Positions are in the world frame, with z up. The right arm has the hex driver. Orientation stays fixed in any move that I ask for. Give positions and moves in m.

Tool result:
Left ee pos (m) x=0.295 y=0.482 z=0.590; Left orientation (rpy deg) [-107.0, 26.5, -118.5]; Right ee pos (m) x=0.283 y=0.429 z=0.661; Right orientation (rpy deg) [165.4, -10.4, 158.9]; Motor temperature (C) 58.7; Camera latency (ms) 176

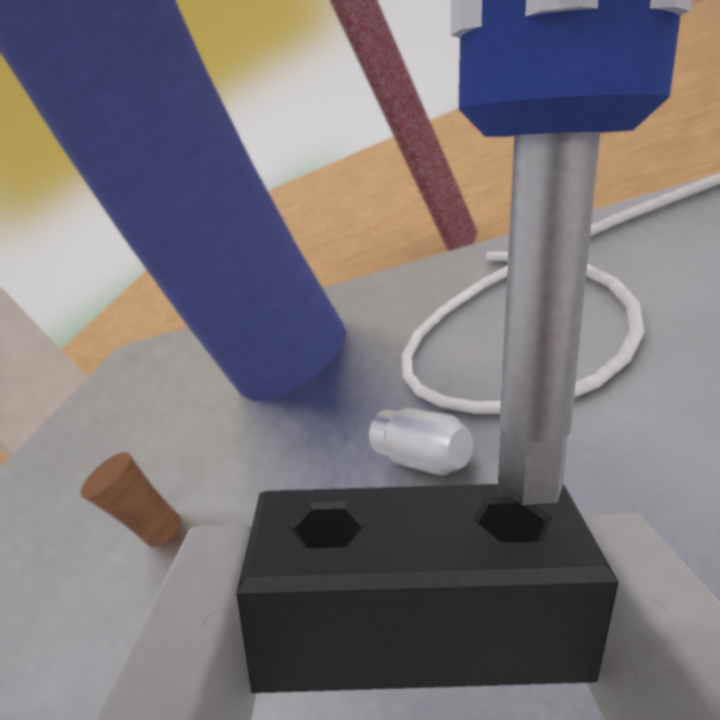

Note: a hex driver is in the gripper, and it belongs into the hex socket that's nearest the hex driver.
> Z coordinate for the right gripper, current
0.661 m
